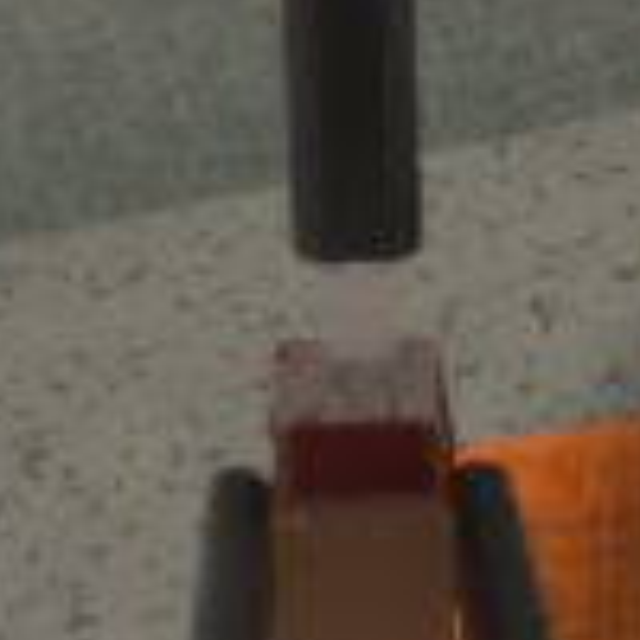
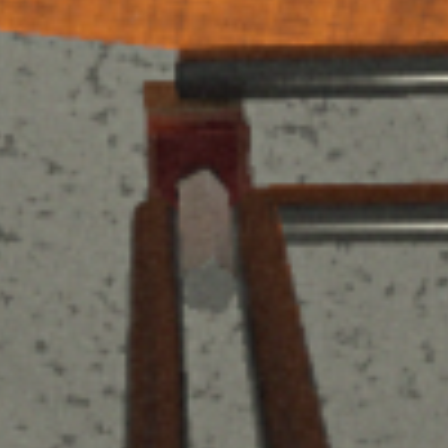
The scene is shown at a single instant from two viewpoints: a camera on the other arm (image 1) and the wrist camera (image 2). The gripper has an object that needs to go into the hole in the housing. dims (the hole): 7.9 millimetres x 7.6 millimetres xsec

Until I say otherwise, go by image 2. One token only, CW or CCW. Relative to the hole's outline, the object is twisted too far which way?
CCW
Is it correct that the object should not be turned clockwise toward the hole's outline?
No
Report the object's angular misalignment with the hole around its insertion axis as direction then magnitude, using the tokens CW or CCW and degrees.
CCW 25
